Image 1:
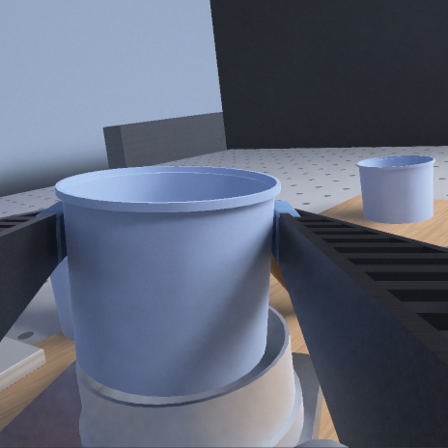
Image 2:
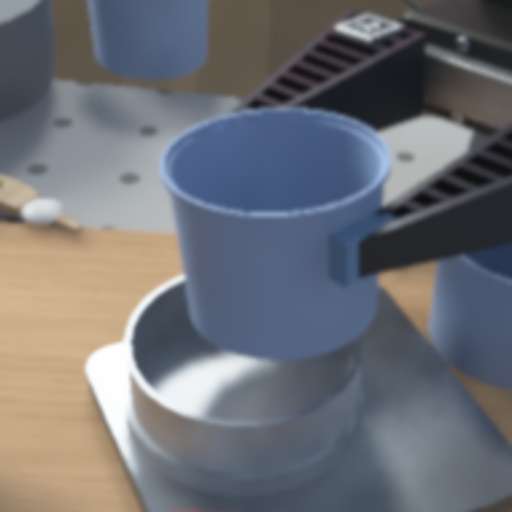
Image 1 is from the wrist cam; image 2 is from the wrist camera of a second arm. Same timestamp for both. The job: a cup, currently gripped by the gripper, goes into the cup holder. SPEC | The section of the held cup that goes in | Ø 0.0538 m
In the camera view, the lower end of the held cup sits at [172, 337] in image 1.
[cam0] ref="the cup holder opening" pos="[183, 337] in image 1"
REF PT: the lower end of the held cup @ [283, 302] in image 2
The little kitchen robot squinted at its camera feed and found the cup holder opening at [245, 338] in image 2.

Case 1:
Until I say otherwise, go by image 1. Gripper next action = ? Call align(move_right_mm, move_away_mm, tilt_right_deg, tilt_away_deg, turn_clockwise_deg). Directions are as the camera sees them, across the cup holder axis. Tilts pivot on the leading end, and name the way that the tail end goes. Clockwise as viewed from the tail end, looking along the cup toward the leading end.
align(3.3, 12.8, -7, 1, 0)
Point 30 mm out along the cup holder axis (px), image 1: [171, 247]
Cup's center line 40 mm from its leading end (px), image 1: [170, 201]
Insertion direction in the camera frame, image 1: [0.12, 0.98, 0.15]
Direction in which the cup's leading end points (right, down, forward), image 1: [0.00, 0.99, 0.16]
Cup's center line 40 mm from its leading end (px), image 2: [277, 178]
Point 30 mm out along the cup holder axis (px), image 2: [246, 255]
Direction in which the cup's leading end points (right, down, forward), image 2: [0.00, 0.80, 0.60]
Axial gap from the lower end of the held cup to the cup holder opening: 7.3 mm
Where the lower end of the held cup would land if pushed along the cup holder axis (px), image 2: [282, 321]
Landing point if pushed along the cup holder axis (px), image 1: [175, 360]
